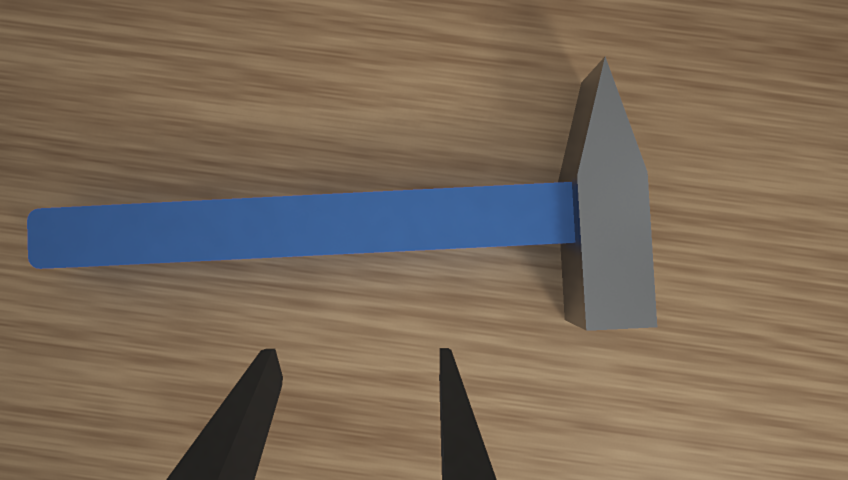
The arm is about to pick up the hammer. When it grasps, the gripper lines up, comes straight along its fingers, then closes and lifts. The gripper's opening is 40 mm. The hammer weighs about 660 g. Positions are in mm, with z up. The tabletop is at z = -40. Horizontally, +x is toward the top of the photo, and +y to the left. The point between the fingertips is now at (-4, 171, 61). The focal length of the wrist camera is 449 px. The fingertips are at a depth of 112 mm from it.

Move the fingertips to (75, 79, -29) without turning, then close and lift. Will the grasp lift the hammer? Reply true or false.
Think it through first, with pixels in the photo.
Open fingertips: (549, 139) and (638, 139)
Their height above the table: 11 mm
Way in: clear.
The fingers overlap it by 27 mm from their tips.
Width at the pads: 28 mm
Once gripped, the pads press on it head-on.
Weight: about 660 g
Center of mass: (565, 221)
The pads can hold that.
Answer: true
